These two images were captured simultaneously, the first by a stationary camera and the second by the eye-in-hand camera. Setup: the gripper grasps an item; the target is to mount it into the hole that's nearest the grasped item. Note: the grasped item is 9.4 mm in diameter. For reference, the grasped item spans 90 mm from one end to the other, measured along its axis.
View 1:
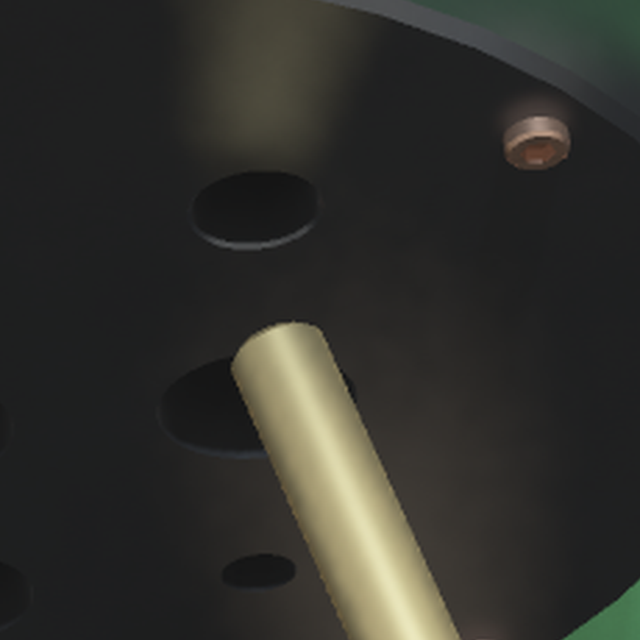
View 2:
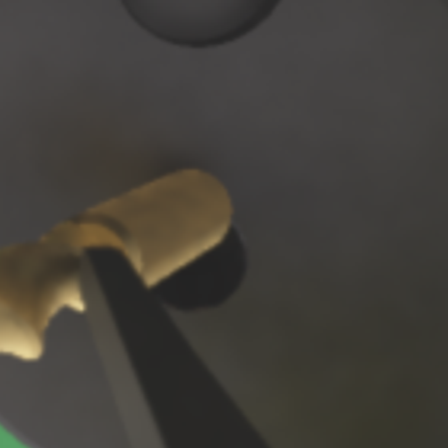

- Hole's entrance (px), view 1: [255, 210]
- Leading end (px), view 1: [274, 346]
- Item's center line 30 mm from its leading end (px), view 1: [388, 603]
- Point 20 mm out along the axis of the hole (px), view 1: [276, 388]
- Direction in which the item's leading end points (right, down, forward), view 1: [-0.37, -0.84, 0.40]
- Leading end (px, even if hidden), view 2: [191, 209]
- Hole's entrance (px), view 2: [193, 259]
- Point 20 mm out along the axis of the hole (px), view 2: [198, 289]
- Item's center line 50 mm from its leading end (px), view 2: [57, 280]
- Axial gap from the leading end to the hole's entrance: 11 mm
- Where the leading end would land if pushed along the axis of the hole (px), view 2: [189, 197]
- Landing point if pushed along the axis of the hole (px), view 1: [263, 253]

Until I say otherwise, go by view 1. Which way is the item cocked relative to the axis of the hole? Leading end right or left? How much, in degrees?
Left, 15°

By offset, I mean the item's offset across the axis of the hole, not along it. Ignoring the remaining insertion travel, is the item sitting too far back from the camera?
Yes.

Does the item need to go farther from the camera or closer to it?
Closer to the camera, by 8 mm.

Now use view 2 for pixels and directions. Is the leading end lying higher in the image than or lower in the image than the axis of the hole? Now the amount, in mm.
Higher, 7 mm

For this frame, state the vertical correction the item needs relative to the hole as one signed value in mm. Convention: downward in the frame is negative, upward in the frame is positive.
-7 mm
